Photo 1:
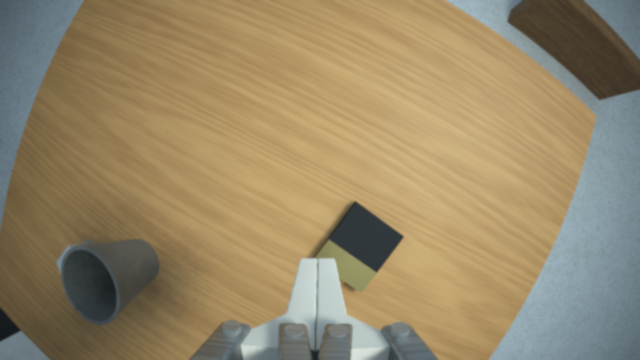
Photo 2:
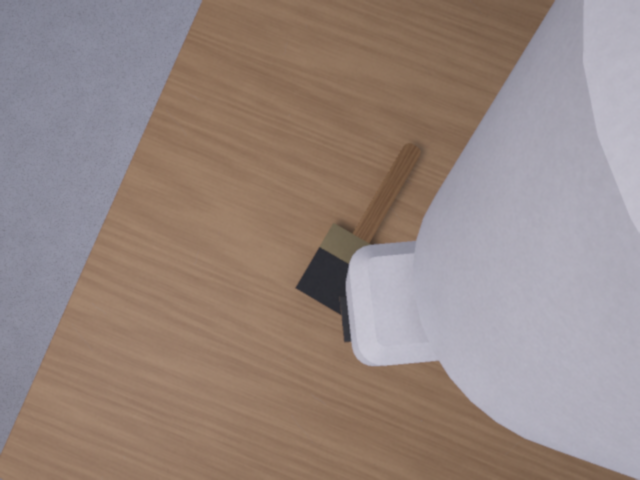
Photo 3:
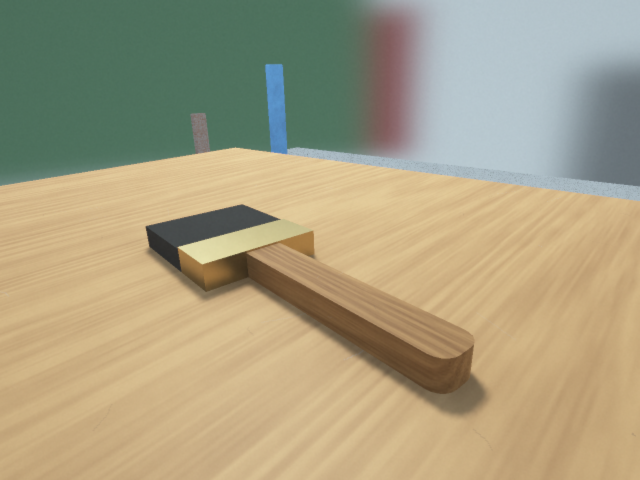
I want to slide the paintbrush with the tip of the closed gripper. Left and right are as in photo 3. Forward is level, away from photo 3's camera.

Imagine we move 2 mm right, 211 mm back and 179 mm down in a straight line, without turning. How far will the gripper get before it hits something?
About 212 mm
